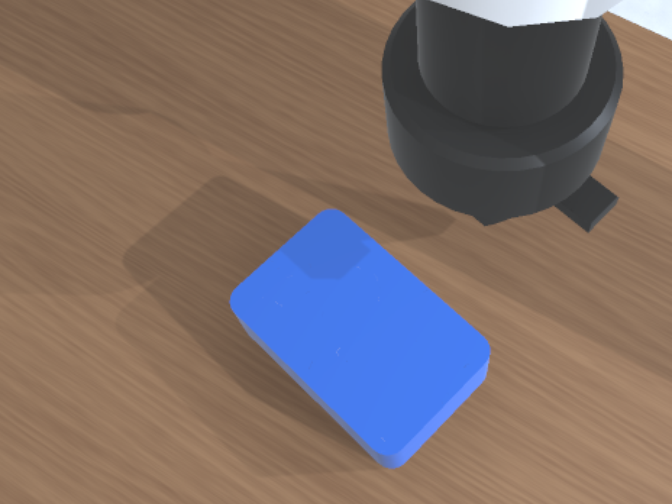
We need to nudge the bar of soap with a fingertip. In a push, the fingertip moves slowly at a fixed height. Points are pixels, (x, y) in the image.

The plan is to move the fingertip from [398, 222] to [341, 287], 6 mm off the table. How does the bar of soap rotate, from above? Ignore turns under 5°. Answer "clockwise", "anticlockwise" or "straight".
anticlockwise
